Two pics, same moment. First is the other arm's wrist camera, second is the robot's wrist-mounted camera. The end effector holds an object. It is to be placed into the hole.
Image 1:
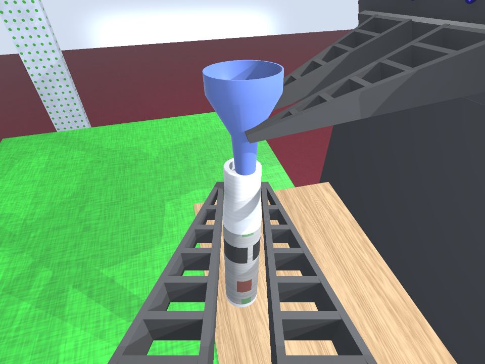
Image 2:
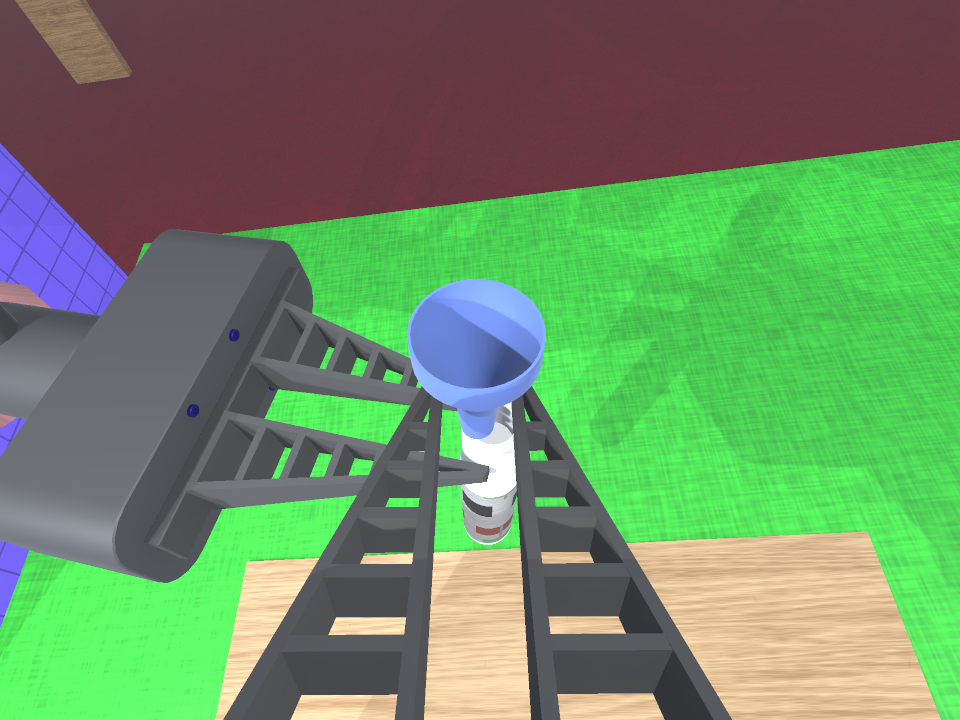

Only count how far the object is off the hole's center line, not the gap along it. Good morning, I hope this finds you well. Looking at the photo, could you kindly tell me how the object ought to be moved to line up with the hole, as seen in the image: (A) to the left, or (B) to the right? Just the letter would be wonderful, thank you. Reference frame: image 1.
A
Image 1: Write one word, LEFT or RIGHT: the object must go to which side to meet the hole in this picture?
LEFT
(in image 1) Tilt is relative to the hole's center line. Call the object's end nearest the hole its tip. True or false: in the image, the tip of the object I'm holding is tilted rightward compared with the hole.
True
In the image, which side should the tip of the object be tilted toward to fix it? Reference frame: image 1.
Left
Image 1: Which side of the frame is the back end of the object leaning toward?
Left
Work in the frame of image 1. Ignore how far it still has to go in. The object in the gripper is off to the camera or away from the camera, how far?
To the camera, 5.2 mm.
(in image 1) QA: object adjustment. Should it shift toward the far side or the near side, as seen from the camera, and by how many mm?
Far side, 5.2 mm
